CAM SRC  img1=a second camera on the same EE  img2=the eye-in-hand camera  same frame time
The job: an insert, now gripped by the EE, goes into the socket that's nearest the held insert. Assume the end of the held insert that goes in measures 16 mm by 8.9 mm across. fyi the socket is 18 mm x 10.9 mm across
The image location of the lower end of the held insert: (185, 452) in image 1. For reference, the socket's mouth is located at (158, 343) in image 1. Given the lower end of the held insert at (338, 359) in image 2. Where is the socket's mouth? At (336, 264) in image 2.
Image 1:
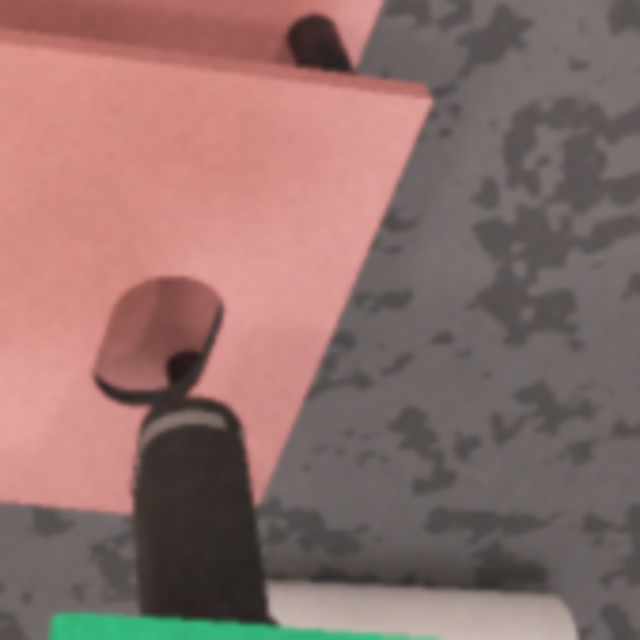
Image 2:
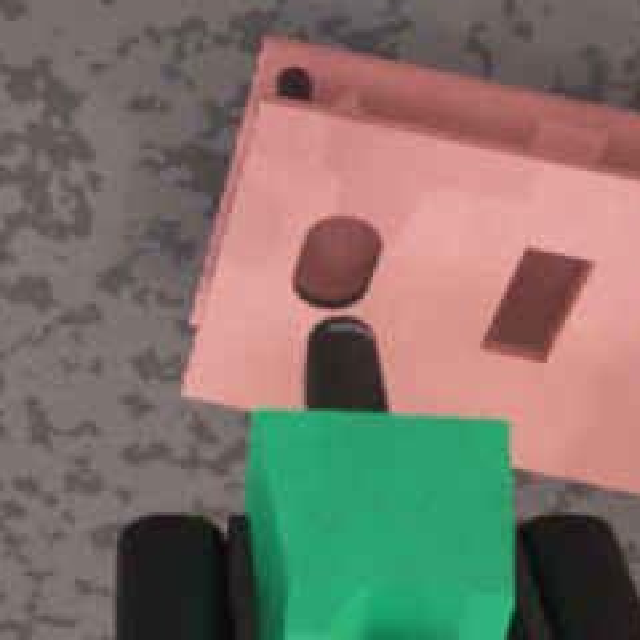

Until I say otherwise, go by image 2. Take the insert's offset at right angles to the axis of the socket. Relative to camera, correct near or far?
Near

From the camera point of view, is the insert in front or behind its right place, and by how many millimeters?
Behind, 3.2 mm

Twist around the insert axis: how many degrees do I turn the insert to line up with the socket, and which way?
9°, clockwise

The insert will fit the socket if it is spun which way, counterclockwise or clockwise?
clockwise

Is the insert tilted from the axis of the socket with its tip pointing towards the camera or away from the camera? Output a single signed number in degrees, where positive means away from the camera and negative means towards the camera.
2

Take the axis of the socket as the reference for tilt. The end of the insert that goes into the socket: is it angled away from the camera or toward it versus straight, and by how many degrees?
Away from the camera, 2°

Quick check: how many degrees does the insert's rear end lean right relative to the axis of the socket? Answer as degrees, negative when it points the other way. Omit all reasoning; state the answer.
5

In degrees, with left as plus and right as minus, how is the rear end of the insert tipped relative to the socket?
-5°

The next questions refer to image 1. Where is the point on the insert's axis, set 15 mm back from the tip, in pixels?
(203, 626)

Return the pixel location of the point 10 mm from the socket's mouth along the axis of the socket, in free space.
(176, 433)

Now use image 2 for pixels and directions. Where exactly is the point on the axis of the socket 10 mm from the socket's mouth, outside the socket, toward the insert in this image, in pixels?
(338, 317)

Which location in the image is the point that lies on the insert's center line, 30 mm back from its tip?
(368, 571)

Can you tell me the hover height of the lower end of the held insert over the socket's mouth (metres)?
0.0143 m

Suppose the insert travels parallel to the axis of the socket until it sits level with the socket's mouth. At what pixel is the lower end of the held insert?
(335, 280)

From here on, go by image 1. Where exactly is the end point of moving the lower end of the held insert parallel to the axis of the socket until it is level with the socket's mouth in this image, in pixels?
(159, 319)

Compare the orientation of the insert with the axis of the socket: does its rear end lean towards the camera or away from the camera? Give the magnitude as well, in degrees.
away, 2°
